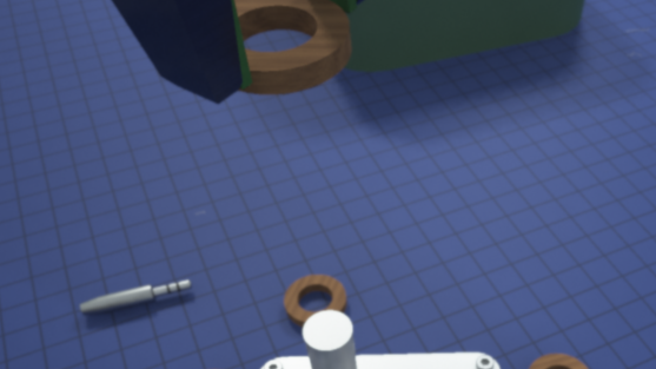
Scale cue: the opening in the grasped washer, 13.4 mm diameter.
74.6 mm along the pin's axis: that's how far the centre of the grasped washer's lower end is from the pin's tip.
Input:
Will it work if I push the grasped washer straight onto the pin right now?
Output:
Yes. It's lined up and straight, so slide it straight on.
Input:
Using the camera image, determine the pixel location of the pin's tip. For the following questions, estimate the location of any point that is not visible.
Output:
[327, 330]
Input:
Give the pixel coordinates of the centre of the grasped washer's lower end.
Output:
[278, 52]
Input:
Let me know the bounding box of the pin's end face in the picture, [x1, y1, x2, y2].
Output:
[303, 310, 352, 350]
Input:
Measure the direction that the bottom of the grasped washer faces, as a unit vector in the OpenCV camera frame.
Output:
[-0.02, 0.61, 0.79]
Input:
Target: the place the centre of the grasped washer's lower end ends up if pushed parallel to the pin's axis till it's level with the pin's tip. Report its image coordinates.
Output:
[327, 330]
